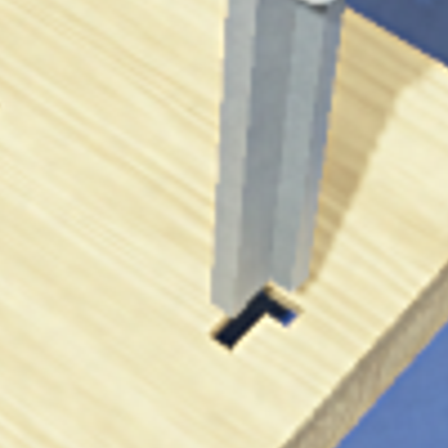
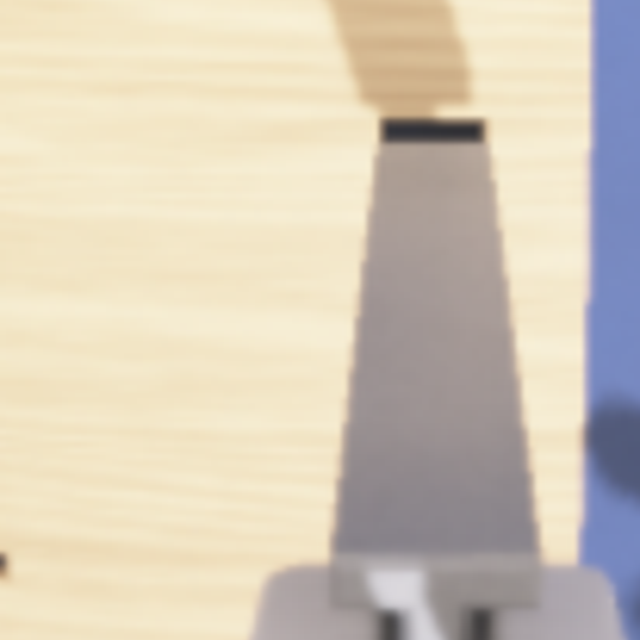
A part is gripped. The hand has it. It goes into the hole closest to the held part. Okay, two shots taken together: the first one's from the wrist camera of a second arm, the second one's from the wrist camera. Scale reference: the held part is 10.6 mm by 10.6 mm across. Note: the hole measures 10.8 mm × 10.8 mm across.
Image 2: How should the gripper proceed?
It's lined up and straight, so push it straight in.
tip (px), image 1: (247, 285)
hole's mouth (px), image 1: (245, 315)
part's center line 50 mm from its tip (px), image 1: (270, 24)
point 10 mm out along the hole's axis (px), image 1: (248, 273)
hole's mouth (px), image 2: (433, 171)
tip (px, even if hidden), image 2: (433, 195)
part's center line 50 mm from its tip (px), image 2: (434, 446)
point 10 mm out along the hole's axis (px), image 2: (433, 205)
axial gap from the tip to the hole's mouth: 7 mm
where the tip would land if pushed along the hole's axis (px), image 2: (433, 171)
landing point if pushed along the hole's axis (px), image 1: (245, 315)
